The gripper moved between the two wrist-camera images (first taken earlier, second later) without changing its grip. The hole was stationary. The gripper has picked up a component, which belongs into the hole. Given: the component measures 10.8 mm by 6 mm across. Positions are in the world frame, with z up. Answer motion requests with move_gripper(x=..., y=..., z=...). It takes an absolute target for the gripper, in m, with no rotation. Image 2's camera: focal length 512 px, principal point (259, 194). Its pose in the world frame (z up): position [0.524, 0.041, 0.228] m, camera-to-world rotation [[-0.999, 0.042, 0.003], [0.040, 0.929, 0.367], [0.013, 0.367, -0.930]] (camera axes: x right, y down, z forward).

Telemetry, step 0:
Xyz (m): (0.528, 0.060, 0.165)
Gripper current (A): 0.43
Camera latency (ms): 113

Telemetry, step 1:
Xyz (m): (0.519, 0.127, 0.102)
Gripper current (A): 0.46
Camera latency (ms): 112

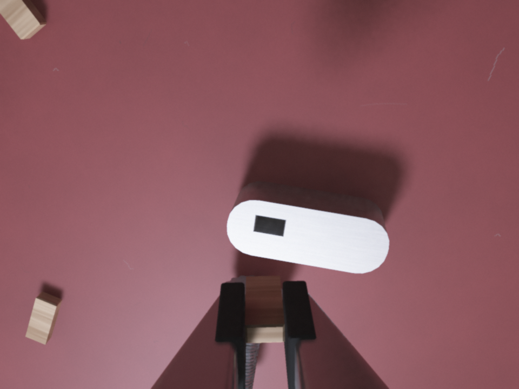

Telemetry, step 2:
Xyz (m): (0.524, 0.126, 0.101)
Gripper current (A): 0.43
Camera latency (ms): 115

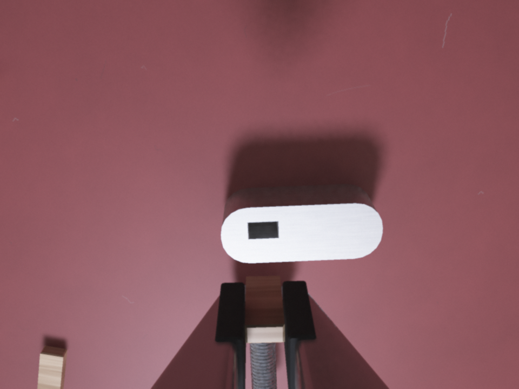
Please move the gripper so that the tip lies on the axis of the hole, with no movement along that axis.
move_gripper(x=0.523, y=0.127, z=0.101)
